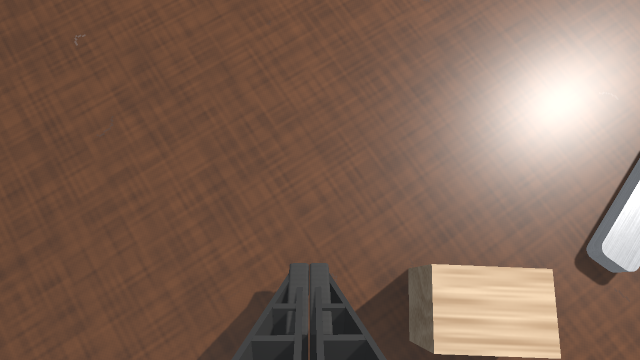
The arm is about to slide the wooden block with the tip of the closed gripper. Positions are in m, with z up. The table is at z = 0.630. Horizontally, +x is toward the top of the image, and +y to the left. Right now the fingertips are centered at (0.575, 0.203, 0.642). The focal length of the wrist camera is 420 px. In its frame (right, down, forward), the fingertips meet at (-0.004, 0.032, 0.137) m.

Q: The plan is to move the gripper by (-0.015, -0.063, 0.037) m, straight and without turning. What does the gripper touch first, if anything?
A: The wooden block
